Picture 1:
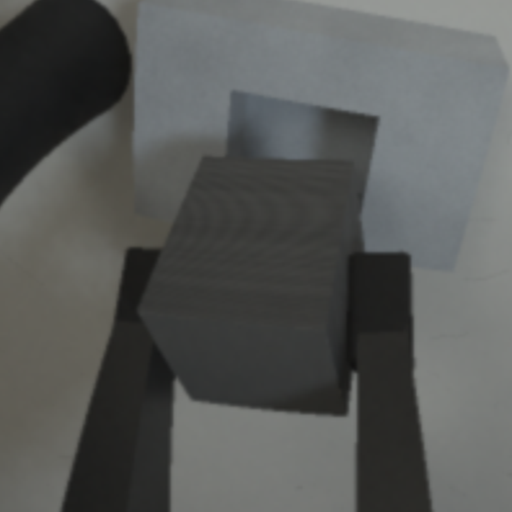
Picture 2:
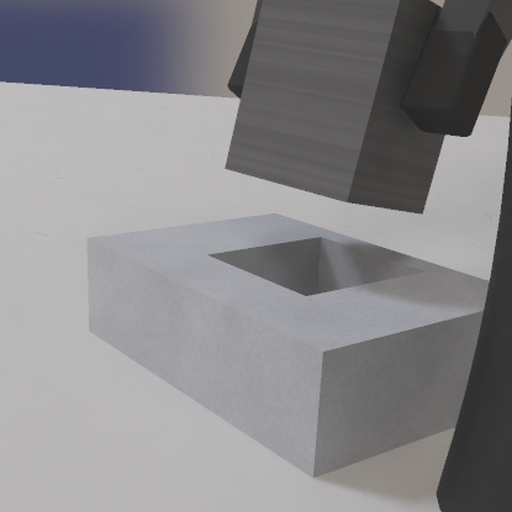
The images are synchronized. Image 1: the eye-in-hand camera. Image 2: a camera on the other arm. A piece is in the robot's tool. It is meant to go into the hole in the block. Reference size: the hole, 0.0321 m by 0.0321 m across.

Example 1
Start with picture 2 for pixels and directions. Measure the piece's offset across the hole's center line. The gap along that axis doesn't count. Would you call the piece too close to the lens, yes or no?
No

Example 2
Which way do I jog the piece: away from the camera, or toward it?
toward

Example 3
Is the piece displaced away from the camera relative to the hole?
Yes

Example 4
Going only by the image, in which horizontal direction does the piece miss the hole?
Rightward

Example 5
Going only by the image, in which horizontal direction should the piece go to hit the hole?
Leftward

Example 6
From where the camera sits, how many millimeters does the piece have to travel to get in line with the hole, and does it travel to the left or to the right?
1 mm, to the left

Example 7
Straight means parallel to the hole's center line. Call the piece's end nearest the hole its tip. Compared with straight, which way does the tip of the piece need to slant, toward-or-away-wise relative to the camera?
Away from the camera

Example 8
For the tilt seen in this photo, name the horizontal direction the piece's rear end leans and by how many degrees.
Right, 10°

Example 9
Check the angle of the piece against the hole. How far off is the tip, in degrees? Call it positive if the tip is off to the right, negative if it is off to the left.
-10°
